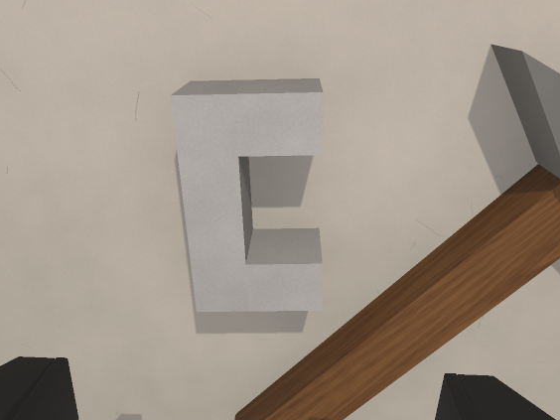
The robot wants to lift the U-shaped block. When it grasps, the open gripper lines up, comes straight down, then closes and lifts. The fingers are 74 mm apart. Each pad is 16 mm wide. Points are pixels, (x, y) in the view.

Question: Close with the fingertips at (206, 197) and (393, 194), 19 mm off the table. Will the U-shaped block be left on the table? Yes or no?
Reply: Yes
